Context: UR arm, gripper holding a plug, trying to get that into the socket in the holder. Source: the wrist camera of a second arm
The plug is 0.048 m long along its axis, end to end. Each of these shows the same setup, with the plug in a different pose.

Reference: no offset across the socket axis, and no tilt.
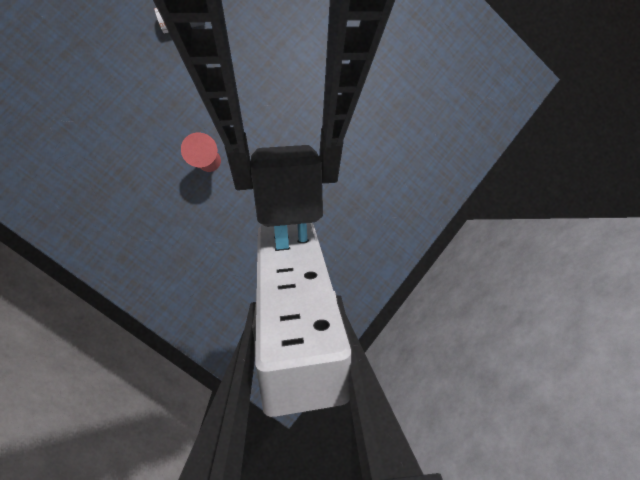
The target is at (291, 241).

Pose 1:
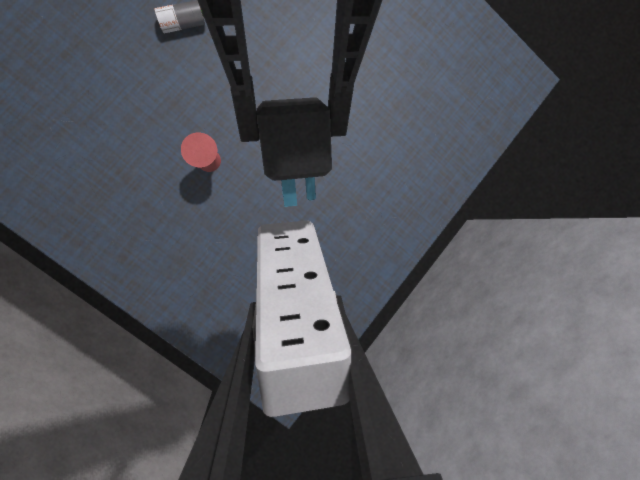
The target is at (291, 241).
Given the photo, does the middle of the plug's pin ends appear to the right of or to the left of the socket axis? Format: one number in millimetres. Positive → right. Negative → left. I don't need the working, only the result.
5.7
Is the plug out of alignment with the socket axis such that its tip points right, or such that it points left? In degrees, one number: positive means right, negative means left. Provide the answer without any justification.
1
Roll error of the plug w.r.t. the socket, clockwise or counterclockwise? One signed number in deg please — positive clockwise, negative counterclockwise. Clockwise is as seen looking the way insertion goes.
0

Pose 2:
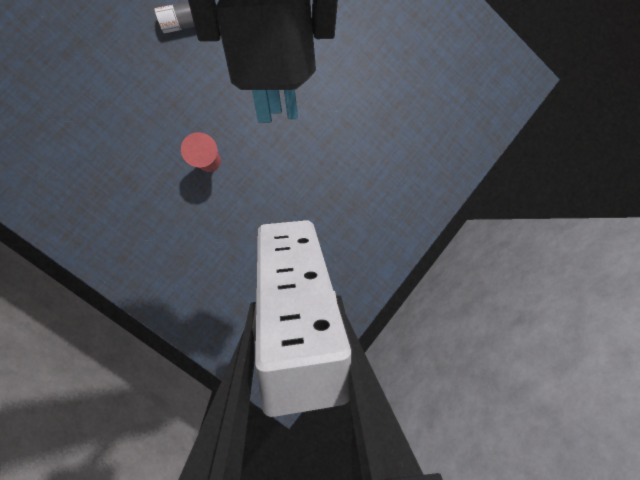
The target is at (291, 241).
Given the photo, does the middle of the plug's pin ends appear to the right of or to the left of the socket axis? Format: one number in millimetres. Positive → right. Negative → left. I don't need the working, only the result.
-0.5
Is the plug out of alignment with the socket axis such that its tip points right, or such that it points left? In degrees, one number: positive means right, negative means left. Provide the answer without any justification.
4
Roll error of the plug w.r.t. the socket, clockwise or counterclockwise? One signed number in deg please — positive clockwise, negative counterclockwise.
25

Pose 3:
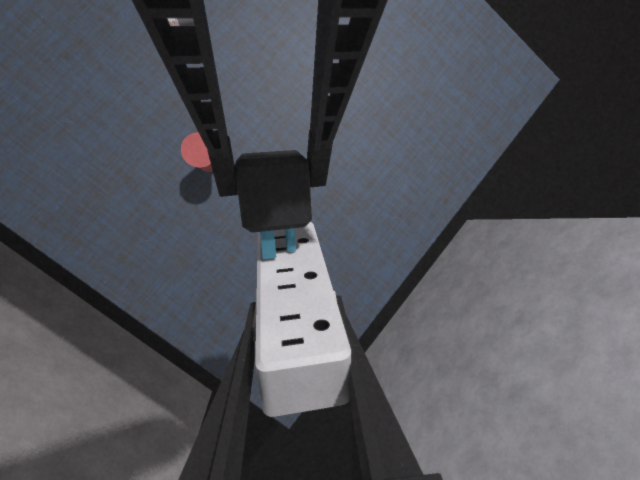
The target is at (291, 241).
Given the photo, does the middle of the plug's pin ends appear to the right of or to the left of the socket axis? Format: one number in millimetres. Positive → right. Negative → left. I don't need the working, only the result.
-6.6
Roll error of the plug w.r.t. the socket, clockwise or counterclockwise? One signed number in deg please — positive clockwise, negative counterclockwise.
-2

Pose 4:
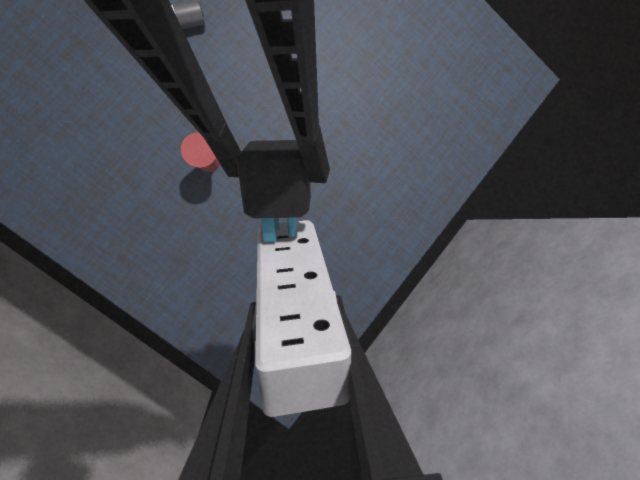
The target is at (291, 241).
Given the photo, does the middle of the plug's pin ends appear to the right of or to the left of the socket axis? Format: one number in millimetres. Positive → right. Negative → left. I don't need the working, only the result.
-4.9
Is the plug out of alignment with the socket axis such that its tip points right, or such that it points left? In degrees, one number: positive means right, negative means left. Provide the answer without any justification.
0
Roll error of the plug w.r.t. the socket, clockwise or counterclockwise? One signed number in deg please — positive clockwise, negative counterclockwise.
10
